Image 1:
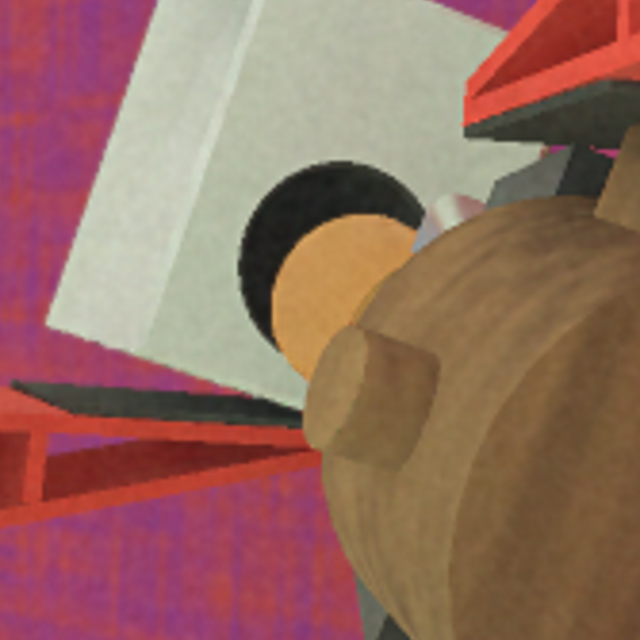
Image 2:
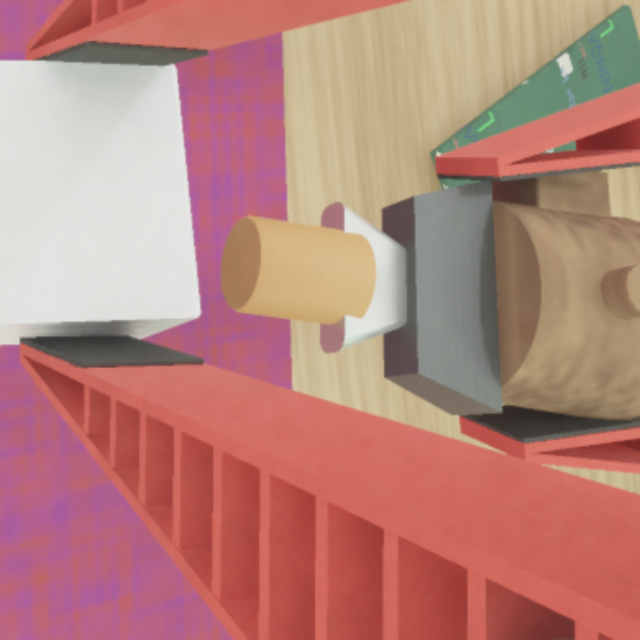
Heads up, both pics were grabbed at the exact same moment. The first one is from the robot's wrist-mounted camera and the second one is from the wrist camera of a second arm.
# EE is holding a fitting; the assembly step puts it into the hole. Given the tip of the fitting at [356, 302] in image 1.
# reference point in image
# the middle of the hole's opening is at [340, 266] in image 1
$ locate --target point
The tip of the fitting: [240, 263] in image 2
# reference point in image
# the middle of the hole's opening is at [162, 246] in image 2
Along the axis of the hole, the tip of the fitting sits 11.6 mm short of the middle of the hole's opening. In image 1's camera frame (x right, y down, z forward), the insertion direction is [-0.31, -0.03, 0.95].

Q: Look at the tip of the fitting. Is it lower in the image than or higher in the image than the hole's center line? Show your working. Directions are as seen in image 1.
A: Leading end at [356, 302], hole at [340, 266]
Gap along the axis ≈ 11.6 mm
Pushed straight in, it lands at [315, 296]
Its miss has a component of 32.5 px toward the bottom of the picture
Scale that way ≈ 11.7 px/mm
Offset = 32.5 / 11.7 = 2.8 mm
=> lower
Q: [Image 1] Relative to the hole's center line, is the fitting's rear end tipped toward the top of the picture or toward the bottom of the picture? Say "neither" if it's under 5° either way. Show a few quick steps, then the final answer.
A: Leading end at [356, 302]
50 mm back along its center line: [612, 473]
If it were straight, that would be at [600, 341]
The difference has a component of 129.6 px toward the bottom of the picture
At about 16.21 px/mm, that's 129.6 / 16.21 = 8.0 mm
Its rear end leans asin(8.0 / 50) = 9° that way, so its leading end points toward the top of the picture
=> down
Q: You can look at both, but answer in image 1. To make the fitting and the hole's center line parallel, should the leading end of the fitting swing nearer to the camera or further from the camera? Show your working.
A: Leading end at [356, 302]
50 mm back along its center line: [612, 473]
If it were straight, that would be at [600, 341]
The difference has a component of 33.5 px further from the camera
At about 14.89 px/mm, that's 33.5 / 14.89 = 2.2 mm
Its rear end leans asin(2.2 / 50) = 3° that way, so its leading end points nearer to the camera
=> further
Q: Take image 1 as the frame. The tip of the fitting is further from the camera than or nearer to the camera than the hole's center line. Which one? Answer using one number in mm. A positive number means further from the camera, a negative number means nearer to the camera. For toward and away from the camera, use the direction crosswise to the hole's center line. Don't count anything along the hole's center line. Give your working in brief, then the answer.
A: Image 1: leading end at [356, 302], hole at [340, 266]
Image 2: leading end at [240, 263], hole at [162, 246]
Let g be the gap along the axis, d the offset away from image 1's camera, and s the offset downward in image 1
s ≈ 2.8 mm
In image 1 it looks 1.6 mm out along the axis: 0.3 g + 0.95 d - 0.02 s = 1.6
In image 2 it looks 11.6 mm out along the axis: 0.95 g - 0.31 d - 0.01 s = 11.6
Solving: g = 11.6 mm, d = -1.9 mm
=> -1.9
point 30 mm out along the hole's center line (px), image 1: [459, 280]
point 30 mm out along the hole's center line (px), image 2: [345, 242]
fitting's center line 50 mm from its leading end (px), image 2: [526, 305]
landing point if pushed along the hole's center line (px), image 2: [166, 264]
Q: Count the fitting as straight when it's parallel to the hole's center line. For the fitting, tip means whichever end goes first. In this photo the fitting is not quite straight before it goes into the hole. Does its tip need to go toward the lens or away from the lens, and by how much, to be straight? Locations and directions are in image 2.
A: Away from the lens, 3°
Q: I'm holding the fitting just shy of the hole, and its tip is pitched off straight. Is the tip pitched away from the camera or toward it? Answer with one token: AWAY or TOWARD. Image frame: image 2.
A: TOWARD
